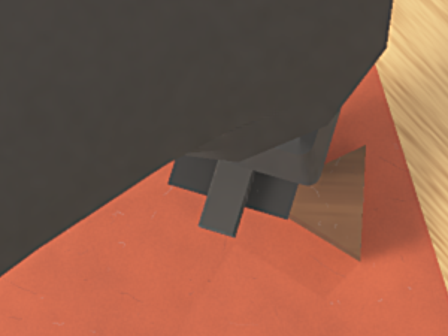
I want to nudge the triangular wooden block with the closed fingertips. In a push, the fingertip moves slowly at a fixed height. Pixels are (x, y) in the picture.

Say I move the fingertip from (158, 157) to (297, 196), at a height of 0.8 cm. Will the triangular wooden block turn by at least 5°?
Yes
